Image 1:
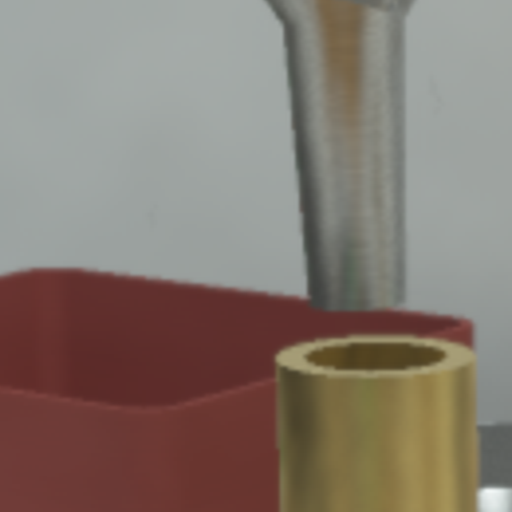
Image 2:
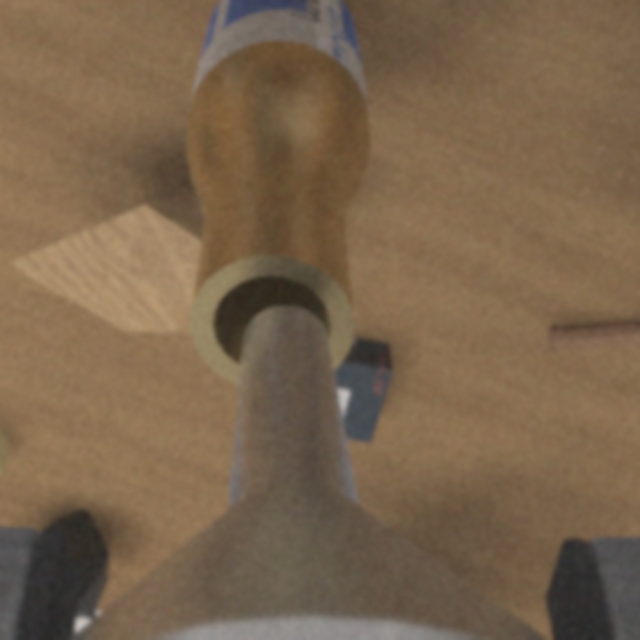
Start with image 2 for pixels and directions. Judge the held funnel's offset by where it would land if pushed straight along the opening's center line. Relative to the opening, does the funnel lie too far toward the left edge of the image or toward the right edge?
It lies too far toward the right edge.
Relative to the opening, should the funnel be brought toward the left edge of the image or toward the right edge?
It should be brought toward the left edge.
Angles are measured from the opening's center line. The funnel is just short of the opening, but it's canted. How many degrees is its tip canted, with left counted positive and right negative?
+2°
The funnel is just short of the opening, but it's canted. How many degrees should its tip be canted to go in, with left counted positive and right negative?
-2°
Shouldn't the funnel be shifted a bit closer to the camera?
No
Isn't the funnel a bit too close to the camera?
Yes
